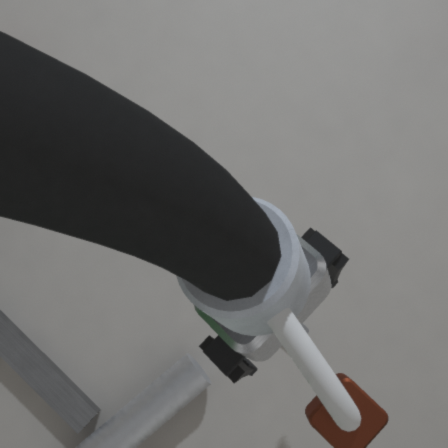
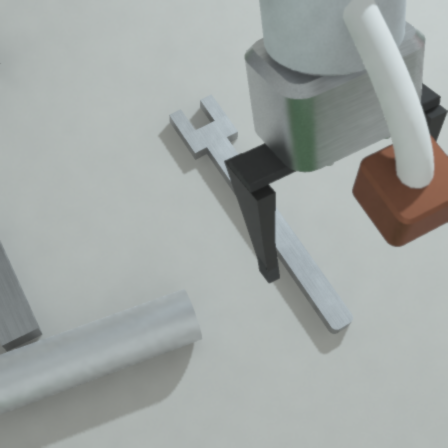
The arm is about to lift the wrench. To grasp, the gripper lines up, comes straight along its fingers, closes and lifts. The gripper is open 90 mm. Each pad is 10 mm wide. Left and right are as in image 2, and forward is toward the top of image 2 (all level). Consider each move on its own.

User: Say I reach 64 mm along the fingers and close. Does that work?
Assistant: No.

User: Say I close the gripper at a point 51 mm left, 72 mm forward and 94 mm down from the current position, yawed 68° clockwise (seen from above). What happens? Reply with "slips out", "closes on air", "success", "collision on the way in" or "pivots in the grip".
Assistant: collision on the way in

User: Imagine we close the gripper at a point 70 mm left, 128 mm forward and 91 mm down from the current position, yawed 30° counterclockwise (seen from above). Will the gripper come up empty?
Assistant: Yes.

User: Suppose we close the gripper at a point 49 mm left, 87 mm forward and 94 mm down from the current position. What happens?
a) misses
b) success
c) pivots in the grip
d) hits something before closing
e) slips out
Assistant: b
